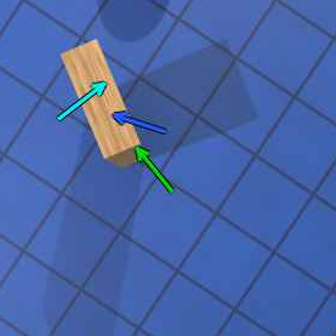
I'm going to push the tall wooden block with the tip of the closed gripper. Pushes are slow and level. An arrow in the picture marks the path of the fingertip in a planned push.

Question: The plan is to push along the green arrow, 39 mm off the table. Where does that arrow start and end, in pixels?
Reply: From [171, 190] to [137, 149]

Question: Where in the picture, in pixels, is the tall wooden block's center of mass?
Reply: [111, 116]

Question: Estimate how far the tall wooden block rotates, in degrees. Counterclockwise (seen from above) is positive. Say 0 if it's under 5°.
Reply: 0
